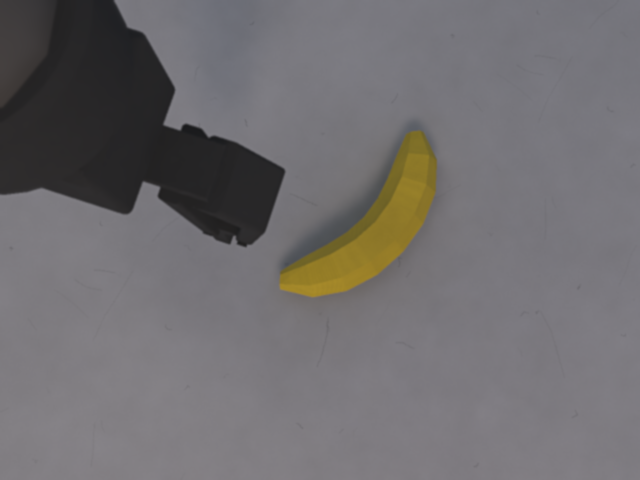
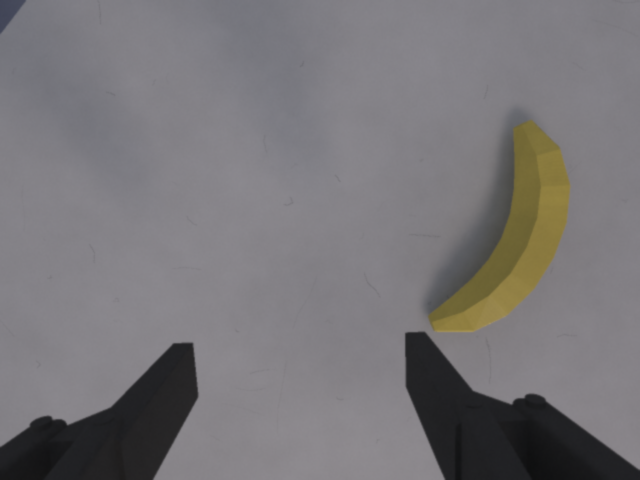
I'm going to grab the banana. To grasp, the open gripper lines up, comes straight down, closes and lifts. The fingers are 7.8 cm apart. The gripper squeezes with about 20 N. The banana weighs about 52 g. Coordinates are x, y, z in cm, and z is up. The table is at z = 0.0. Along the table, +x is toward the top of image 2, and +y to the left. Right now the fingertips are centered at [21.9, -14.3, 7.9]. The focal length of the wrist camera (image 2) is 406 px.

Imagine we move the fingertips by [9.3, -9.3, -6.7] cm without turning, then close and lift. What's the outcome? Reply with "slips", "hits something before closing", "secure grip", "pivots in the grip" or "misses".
slips
